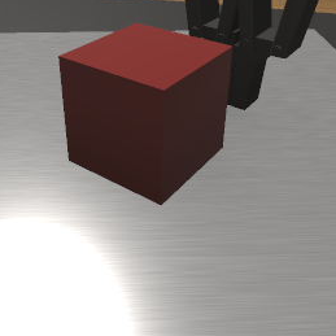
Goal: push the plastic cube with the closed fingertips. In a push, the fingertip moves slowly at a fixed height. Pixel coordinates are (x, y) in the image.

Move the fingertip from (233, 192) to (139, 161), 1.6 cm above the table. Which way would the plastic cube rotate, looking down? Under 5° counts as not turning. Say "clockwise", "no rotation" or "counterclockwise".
clockwise
